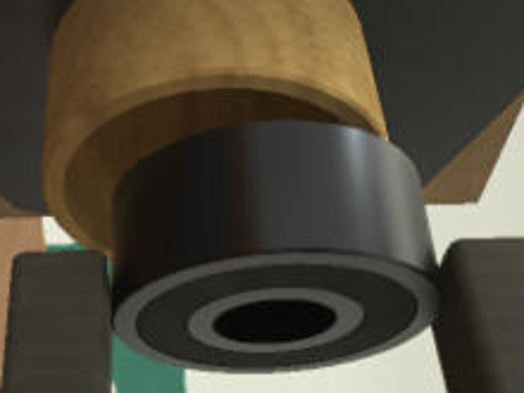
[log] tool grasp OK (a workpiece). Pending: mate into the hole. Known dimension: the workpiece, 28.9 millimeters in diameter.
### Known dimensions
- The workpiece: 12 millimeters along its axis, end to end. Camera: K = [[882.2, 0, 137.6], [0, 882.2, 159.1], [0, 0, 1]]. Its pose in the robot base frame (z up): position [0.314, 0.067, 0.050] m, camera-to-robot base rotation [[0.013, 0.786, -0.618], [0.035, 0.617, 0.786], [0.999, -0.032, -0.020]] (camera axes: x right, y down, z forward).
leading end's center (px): (262,206)
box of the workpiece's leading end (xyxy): [110, 120, 418, 269]
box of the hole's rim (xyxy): [62, 88, 370, 270]
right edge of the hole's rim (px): (370,176)
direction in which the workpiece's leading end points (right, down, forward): [-0.02, -0.85, 0.53]
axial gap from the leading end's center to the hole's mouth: 1.8 mm
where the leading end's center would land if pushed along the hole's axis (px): (260,190)

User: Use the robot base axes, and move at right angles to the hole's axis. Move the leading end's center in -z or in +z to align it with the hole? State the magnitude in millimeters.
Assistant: -z, 4.3 mm

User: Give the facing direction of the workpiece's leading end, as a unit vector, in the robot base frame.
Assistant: [-0.99, -0.11, 0.00]

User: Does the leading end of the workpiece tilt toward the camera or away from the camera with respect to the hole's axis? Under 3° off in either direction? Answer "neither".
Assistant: toward

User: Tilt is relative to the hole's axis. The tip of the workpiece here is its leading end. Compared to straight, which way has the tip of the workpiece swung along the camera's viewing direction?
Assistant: Toward the camera

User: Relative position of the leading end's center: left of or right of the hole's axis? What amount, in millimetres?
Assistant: right, 4.3 mm

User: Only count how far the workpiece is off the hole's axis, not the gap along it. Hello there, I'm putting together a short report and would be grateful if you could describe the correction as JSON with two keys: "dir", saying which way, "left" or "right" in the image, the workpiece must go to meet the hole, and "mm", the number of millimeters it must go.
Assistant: {"dir": "left", "mm": 4.3}

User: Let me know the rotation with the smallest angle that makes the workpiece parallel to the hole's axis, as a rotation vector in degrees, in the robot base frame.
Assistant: [0, 0, -6]

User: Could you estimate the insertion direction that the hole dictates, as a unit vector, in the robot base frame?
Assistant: [-1.00, 0.00, 0.00]
